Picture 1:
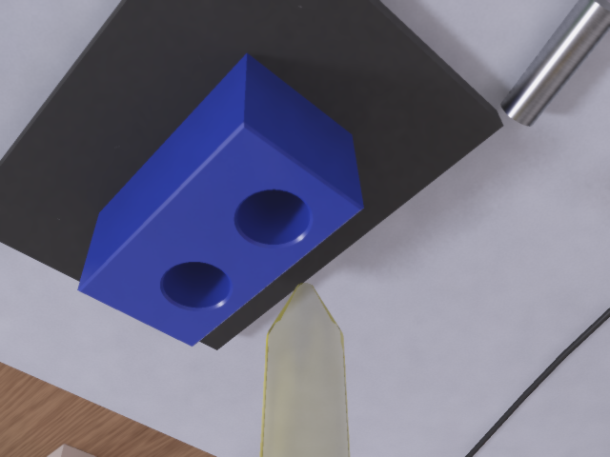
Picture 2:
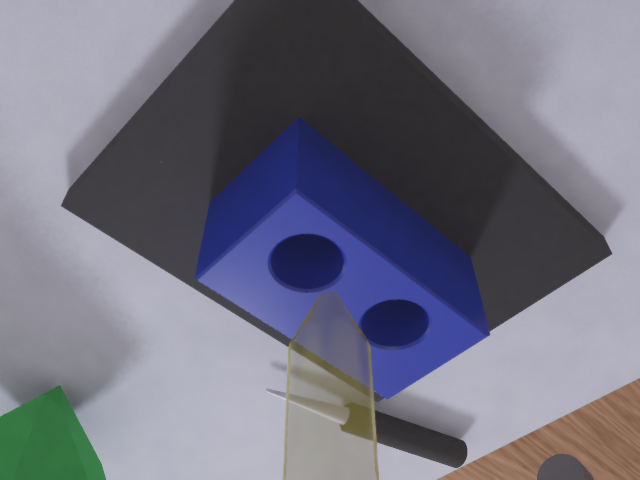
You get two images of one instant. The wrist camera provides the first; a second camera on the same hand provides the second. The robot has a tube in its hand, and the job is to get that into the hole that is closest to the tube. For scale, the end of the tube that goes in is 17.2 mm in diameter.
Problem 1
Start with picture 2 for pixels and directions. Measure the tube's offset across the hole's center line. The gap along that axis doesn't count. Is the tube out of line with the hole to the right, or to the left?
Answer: right
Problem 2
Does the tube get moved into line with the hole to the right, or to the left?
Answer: left
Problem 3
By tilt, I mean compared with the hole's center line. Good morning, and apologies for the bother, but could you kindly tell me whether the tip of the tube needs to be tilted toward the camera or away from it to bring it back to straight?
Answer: Away
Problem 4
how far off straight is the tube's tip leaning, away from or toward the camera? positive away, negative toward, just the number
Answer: -2°
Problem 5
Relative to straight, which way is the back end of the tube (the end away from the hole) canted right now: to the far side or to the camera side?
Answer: Far side
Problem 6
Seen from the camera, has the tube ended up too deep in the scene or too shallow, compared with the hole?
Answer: Too shallow
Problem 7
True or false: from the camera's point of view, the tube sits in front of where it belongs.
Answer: True
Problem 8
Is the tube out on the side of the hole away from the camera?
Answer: No
